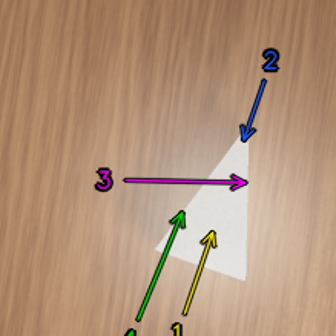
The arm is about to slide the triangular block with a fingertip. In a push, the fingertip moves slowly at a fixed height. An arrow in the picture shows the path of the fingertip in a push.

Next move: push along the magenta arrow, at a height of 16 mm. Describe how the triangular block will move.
It slides, and turns clockwise by about 40° (seen from above).
